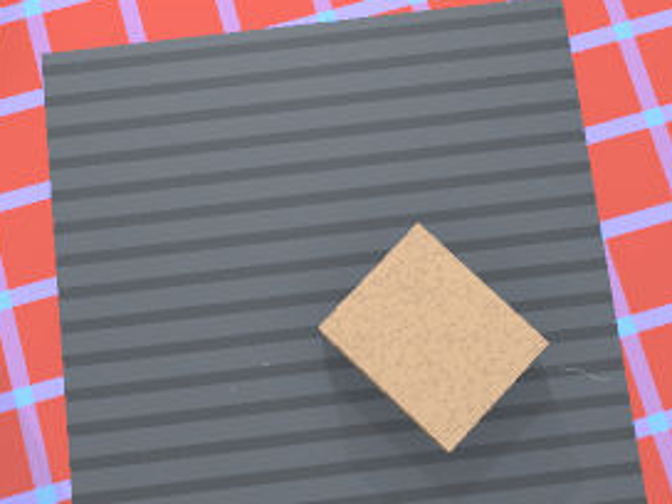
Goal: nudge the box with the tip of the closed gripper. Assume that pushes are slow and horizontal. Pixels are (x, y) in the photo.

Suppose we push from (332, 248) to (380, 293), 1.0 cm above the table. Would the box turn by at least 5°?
No.
